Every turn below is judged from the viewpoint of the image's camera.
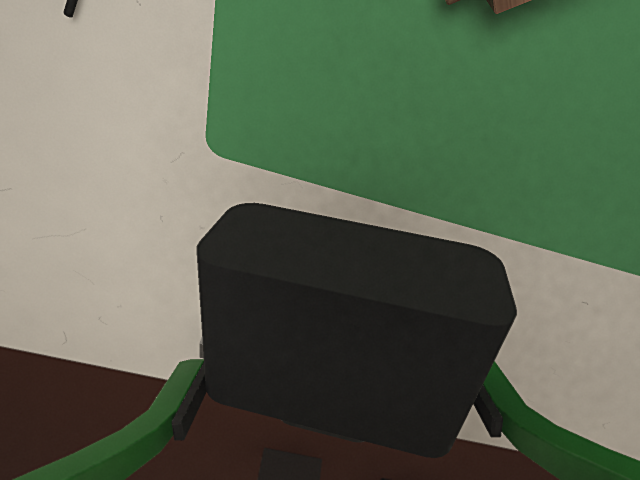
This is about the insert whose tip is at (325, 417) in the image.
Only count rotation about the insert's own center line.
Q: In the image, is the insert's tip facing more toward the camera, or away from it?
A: Away
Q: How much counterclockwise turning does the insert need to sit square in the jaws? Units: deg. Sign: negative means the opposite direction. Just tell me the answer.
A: +11
